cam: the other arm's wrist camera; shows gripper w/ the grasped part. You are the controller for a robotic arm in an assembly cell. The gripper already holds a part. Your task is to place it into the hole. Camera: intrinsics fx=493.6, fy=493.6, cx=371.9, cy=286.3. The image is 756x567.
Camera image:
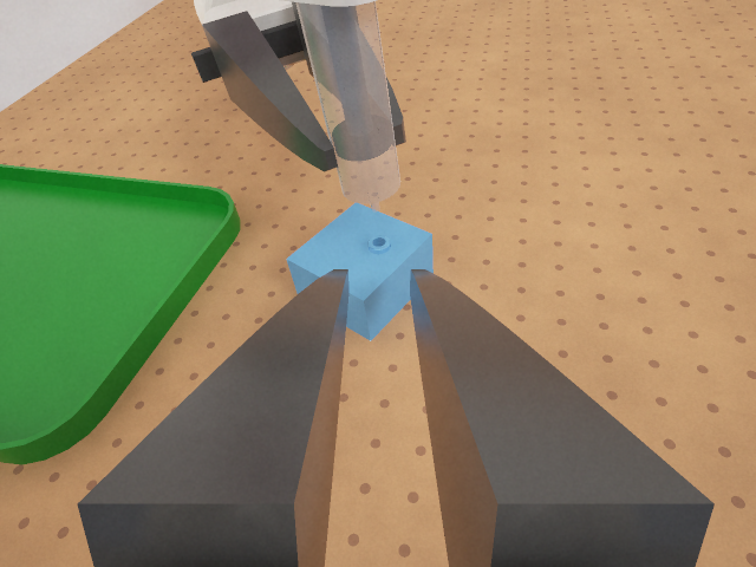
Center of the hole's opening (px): (378, 242)
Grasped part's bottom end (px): (375, 209)
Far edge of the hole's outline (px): (378, 237)
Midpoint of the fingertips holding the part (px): (365, 146)
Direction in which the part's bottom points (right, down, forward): [0.16, 0.68, 0.72]
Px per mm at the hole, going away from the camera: 1.6
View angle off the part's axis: 53 degrees
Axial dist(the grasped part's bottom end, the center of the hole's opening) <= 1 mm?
No
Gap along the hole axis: 0.018 m
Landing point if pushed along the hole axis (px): (380, 243)
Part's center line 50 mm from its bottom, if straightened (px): (359, 84)
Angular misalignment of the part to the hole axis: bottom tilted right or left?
Right
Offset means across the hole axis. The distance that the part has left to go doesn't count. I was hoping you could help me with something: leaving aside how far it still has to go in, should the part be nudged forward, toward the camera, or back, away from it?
back
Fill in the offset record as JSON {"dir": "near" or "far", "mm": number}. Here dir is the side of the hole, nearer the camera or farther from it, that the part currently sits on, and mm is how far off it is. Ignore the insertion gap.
{"dir": "near", "mm": 1}
